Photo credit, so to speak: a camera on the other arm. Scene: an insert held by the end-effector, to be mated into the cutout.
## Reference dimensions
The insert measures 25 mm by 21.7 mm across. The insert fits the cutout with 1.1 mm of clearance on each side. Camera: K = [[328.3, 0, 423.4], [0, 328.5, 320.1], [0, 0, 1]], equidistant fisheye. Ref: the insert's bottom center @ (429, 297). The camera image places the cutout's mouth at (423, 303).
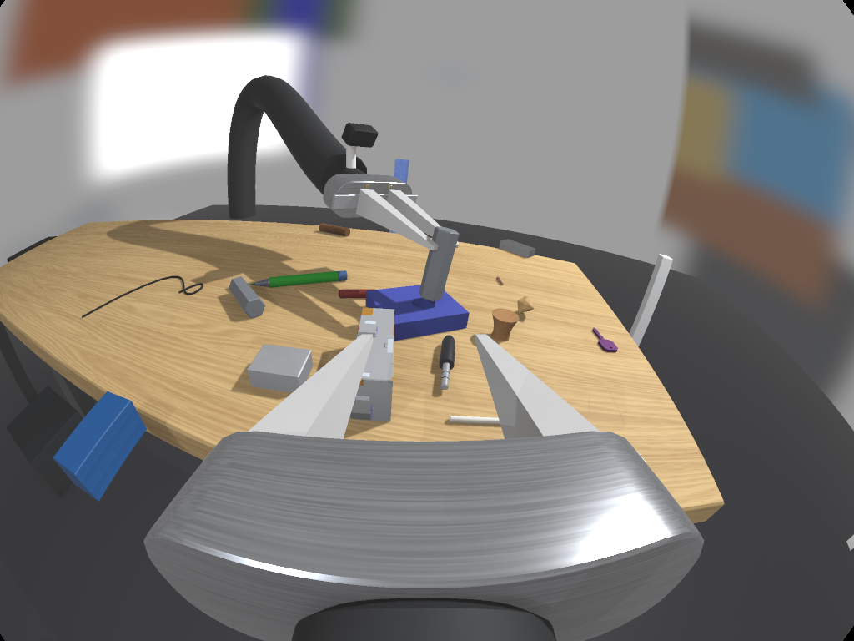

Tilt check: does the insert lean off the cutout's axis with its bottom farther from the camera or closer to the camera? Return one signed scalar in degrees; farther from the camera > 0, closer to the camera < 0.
-4.2
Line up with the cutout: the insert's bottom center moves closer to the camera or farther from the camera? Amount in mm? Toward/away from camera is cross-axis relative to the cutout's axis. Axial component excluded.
Hard to tell from this view: somewhere between 9 mm closer and 1 mm farther. A closer look or another angle would help.
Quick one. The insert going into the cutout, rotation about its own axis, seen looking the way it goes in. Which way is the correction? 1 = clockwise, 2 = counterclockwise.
1
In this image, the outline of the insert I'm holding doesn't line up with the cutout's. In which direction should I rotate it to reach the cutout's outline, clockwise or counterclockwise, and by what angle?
Clockwise, 16.0°.
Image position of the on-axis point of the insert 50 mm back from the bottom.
(441, 251)
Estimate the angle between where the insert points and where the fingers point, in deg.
81.1°
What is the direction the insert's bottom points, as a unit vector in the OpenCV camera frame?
[-0.22, 0.87, 0.43]
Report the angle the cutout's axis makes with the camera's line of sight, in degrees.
63.1°
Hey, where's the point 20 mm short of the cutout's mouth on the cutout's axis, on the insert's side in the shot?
(425, 285)
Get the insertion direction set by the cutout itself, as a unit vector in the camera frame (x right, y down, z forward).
[-0.10, 0.86, 0.50]
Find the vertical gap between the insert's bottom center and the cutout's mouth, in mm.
7 mm
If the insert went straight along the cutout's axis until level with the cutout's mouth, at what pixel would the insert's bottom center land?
(429, 303)
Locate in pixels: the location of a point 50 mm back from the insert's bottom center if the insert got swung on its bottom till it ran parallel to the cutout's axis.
(435, 251)
